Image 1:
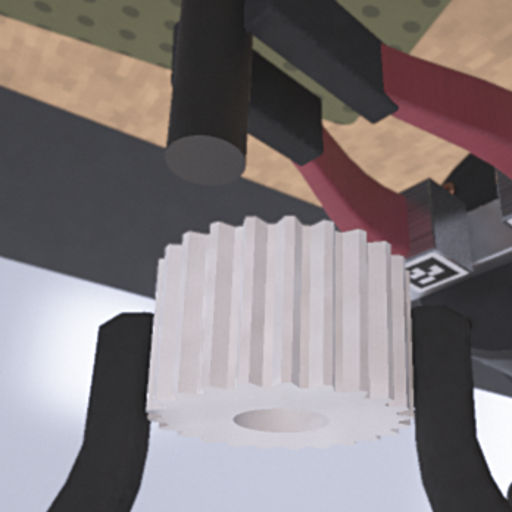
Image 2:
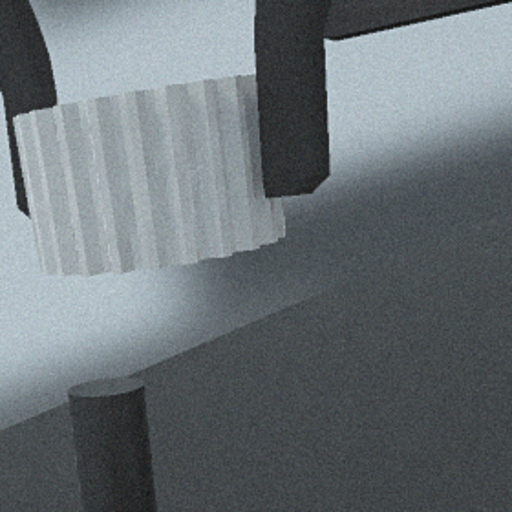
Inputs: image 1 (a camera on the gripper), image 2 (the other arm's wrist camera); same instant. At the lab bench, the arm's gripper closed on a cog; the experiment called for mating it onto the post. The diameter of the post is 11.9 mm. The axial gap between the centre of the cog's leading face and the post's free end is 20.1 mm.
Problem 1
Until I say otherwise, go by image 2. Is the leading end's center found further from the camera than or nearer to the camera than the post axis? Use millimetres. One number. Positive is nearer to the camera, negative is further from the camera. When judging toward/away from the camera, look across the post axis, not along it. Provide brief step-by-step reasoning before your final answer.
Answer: Image 2: leading end at [161, 250], post at [105, 386]
Image 1: leading end at [285, 277], post at [205, 161]
Let g be the gap along the axis, d the offset away from image 2's camera, and s the offset to the right in image 2
s ≈ 10.1 mm
In image 2 it looks 17.9 mm out along the axis: 0.98 g + 0.22 d - 0.01 s = 17.9
In image 1 it looks 12.0 mm across the axis (right is positive): -0.78 d + 0.63 s = 12.0
Solving: g = 20.0 mm, d = -7.2 mm
=> 7.2
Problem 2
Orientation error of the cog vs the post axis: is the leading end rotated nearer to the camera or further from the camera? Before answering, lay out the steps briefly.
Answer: If it were straight, the cog would be seen about 86° from end-on
It's seen about 83° from end-on
Its rear end leans 86 - 83 = 3° nearer to the camera, so its leading end points further from the camera
=> further
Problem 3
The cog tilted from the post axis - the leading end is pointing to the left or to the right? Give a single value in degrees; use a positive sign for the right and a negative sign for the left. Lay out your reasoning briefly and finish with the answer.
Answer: Leading end at [161, 250]
20 mm back along its center line: [140, 99]
If it were straight, that would be at [147, 99]
The difference has a component of 7.4 px to the left
At about 7.56 px/mm, that's 7.4 / 7.56 = 1.0 mm
Its rear end leans asin(1.0 / 20) = 3° that way, so its leading end points to the right
=> 3
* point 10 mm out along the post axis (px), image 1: [201, 218]
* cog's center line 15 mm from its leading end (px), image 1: [282, 381]
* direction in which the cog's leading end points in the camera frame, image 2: [0.16, 0.95, 0.29]
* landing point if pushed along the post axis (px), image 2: [174, 391]
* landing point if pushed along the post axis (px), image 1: [289, 158]
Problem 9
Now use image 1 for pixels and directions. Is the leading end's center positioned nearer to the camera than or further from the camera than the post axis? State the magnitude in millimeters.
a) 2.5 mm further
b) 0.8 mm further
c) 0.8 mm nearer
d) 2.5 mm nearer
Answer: d
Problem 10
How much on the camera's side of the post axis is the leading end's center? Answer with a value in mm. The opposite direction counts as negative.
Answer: 2.5
